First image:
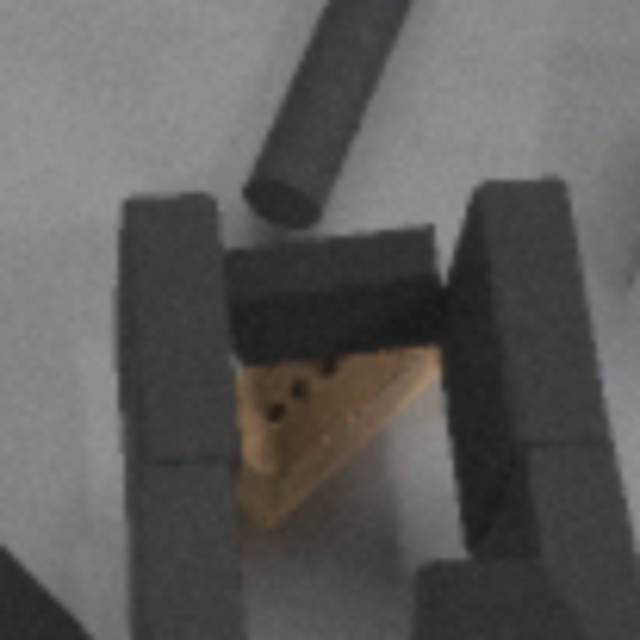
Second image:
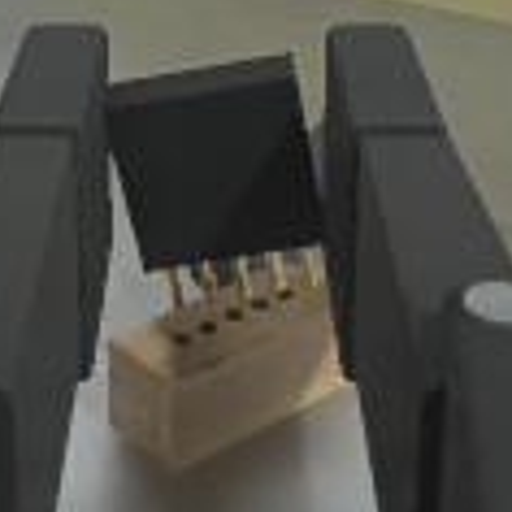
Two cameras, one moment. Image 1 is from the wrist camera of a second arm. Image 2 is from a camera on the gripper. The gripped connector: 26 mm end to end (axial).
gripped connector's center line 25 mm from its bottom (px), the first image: (325, 266)
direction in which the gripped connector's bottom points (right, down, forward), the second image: [0.19, 0.88, 0.44]
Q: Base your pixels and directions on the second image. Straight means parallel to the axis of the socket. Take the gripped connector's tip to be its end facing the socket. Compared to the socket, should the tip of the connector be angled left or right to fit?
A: Left.
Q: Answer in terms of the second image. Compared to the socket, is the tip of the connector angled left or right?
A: Right.
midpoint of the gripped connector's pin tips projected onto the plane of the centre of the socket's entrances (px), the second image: (245, 315)
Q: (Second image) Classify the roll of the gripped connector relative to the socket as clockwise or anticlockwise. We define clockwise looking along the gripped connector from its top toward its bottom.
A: clockwise
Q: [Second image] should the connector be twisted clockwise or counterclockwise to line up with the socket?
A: counterclockwise
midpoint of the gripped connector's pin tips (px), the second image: (245, 293)
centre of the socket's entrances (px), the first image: (327, 366)
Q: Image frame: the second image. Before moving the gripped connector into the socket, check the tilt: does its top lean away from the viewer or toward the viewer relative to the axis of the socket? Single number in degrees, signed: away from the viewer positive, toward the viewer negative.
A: -10.3
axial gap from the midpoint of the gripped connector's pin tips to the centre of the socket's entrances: 2.5 mm
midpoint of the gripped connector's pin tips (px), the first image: (343, 353)
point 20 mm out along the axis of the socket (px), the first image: (352, 260)
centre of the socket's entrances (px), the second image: (234, 315)
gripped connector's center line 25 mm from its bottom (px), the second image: (198, 89)
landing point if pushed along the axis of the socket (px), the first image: (340, 366)
